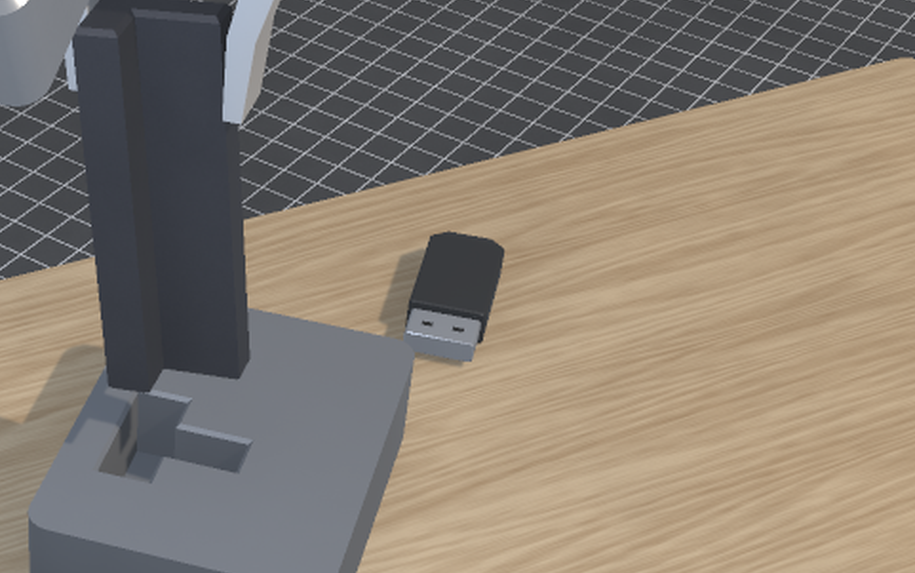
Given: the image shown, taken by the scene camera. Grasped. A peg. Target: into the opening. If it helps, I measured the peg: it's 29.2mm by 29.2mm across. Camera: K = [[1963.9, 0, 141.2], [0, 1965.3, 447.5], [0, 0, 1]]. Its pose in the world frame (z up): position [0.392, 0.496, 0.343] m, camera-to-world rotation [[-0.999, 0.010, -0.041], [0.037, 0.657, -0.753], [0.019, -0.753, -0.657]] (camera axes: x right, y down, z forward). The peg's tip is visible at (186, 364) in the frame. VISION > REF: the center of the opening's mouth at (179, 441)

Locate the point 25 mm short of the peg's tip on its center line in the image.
(180, 276)
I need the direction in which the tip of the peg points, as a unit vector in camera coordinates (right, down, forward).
[0.07, 0.79, 0.61]
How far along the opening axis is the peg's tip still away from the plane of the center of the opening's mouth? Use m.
0.0219 m
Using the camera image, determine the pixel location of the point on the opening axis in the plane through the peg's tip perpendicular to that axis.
(182, 372)
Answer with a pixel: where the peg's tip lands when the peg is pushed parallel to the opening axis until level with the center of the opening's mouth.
(183, 433)
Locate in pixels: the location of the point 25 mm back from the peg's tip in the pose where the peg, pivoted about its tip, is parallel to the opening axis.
(190, 280)
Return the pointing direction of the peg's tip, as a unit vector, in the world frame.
[-0.09, 0.07, -0.99]
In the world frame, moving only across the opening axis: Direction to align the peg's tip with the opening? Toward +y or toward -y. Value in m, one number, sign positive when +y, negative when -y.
0.0030
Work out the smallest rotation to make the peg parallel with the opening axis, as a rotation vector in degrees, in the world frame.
[-4, -5, 0]
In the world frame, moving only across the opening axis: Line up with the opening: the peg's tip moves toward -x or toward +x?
+x
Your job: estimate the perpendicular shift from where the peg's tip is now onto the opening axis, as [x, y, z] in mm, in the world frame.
[1.1, 3.0, 0.0]
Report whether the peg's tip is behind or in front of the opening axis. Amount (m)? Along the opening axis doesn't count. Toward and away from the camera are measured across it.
0.0030 m behind
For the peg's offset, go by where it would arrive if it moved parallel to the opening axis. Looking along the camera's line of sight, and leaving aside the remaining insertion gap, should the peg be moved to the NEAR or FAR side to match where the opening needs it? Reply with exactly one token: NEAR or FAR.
NEAR
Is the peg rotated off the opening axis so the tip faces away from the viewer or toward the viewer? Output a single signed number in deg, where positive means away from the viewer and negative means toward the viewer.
-3.4
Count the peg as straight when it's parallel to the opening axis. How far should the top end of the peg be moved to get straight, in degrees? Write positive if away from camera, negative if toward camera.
-3.4°
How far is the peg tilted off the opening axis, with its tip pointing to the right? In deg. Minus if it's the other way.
5.5
